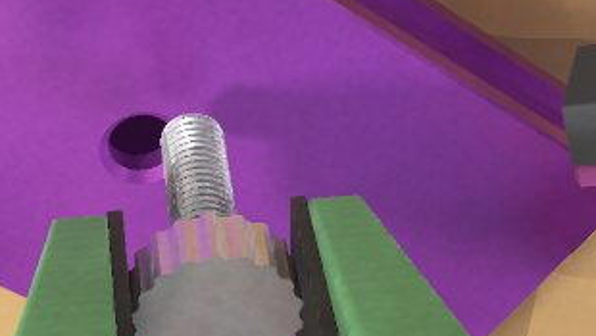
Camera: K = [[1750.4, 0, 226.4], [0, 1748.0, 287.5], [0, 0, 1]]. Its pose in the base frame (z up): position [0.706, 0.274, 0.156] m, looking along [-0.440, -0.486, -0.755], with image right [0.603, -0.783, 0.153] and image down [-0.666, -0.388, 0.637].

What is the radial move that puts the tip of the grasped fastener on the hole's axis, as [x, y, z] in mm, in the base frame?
[-6.2, 0.4, 0.0]
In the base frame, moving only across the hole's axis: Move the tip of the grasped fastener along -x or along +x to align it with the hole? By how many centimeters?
-x, 0.62 cm
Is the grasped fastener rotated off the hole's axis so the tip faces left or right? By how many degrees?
right, 3°
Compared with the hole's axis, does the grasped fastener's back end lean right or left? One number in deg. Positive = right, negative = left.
-3
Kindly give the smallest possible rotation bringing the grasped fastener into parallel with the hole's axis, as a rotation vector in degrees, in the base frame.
[1, 3, 0]
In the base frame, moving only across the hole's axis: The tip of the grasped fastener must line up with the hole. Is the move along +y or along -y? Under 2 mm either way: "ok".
ok
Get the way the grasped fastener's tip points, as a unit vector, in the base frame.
[0.06, -0.03, -1.00]
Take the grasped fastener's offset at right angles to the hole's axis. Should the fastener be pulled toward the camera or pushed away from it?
pushed
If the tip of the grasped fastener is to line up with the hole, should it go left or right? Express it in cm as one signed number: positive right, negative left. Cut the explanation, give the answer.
-0.48
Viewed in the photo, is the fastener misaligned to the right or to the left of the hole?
Right
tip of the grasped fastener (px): (191, 136)
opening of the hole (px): (142, 148)
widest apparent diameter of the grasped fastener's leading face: 62 px
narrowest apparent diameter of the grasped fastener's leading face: 49 px
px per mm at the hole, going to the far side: 8.4
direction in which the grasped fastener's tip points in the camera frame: [-0.10, -0.66, 0.74]
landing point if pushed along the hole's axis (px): (184, 105)
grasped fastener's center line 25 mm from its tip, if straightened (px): (233, 310)
